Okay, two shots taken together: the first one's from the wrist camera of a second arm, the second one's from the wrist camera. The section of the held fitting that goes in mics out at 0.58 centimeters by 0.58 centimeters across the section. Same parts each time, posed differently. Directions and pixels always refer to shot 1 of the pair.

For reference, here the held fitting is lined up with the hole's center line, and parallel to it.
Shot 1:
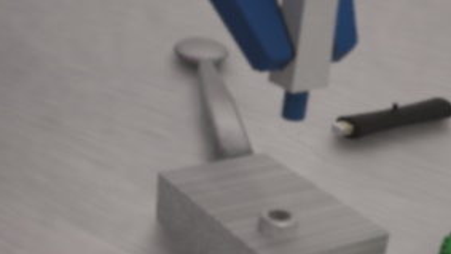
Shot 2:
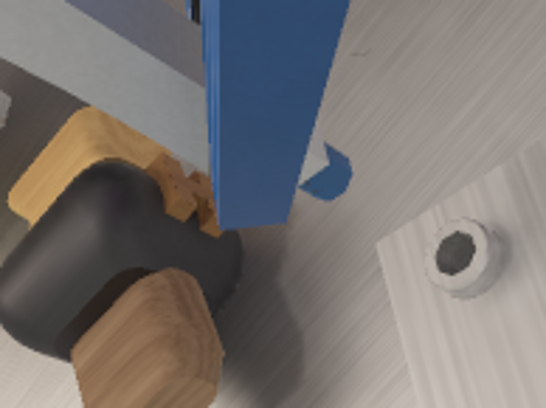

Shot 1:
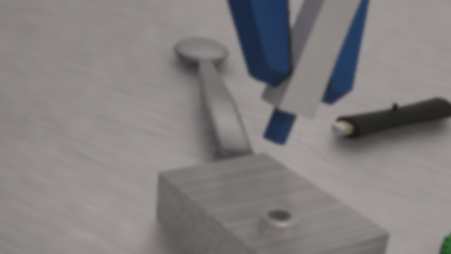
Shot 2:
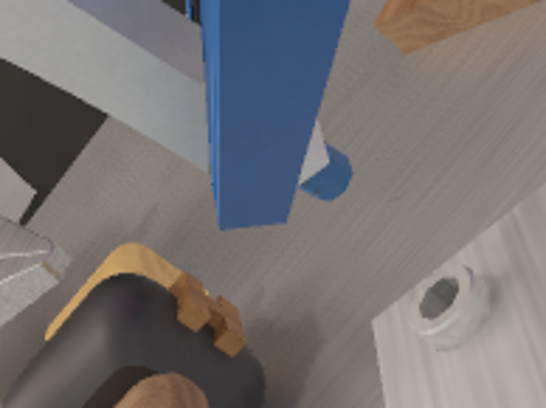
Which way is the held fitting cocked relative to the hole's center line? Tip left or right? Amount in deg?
Left, 15°
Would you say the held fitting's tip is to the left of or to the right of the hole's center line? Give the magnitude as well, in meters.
Left, 0.0040 m
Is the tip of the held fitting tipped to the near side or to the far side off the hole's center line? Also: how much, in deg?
Near side, 13°
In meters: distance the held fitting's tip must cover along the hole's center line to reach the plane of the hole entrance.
0.0206 m
